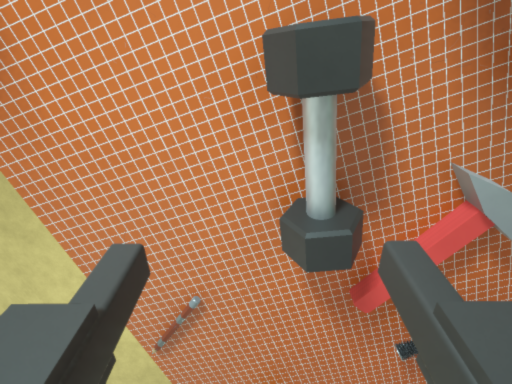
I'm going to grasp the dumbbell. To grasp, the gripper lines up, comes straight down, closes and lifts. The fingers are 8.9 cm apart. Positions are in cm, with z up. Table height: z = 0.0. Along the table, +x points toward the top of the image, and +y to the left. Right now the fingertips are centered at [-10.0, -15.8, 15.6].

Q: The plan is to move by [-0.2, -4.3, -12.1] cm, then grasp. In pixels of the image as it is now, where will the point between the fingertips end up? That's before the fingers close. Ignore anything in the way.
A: [318, 154]

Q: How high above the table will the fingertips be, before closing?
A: 3.5 cm

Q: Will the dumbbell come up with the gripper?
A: No.

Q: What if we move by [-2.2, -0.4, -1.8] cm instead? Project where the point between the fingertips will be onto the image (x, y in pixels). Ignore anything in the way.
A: [271, 270]

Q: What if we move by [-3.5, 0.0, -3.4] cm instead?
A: [261, 268]

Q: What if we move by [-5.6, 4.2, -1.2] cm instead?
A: [179, 328]

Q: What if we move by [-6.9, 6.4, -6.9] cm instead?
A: [170, 269]
